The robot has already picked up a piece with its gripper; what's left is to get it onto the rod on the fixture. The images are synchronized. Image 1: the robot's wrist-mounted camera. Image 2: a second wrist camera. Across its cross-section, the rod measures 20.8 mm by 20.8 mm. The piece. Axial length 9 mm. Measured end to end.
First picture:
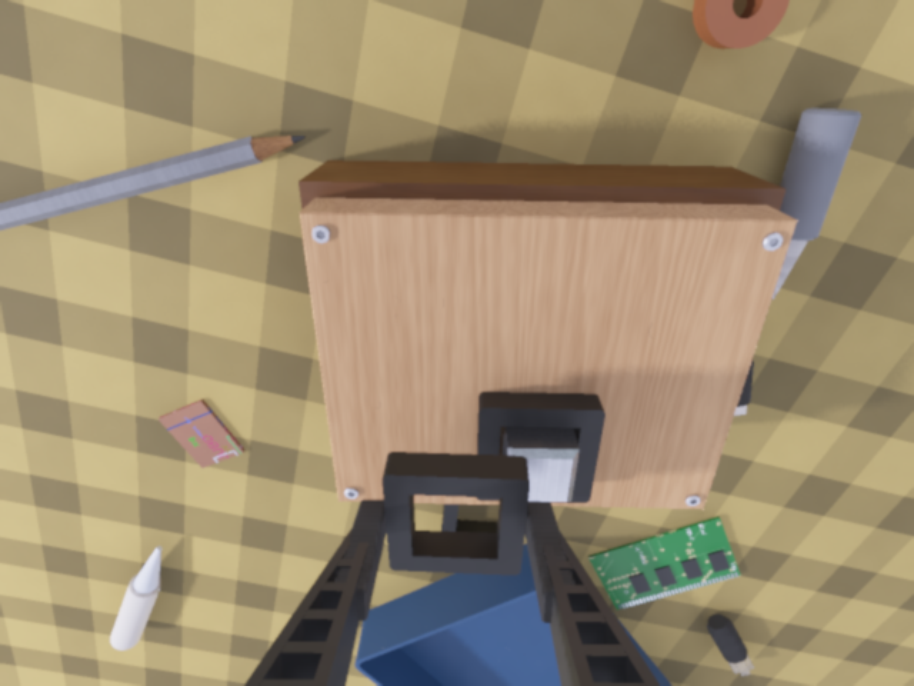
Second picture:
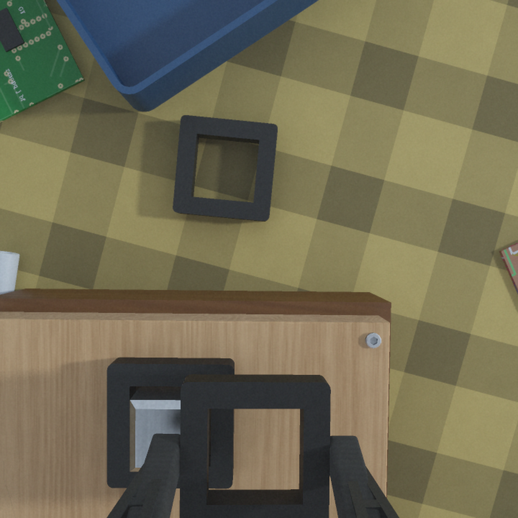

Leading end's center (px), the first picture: [456, 502]
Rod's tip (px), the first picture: [541, 480]
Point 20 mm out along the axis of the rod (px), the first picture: [550, 535]
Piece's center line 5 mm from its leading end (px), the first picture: [455, 516]
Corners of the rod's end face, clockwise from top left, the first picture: [514, 458], [572, 459], [566, 501], [511, 500]
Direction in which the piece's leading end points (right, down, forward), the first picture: [0.03, -0.50, 0.87]
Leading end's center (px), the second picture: [254, 444]
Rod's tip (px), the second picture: [165, 438]
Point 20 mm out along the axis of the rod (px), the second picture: [152, 468]
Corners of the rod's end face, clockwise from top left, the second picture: [135, 409], [195, 409], [194, 468], [135, 467]
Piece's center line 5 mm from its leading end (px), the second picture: [254, 451]
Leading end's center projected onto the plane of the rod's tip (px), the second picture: [254, 433]
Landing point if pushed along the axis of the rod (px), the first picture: [457, 482]
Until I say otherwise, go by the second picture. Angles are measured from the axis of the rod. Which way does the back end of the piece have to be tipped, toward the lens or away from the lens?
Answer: Away from the lens
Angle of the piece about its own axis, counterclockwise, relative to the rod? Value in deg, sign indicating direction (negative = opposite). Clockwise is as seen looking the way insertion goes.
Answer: 0.0
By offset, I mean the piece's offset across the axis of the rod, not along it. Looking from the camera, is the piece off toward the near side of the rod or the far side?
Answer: Near side
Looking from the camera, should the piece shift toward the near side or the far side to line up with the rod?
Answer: Far side
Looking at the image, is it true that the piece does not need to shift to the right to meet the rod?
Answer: Yes
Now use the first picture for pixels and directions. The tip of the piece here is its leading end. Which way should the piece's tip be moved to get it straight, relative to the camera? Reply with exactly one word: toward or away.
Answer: away
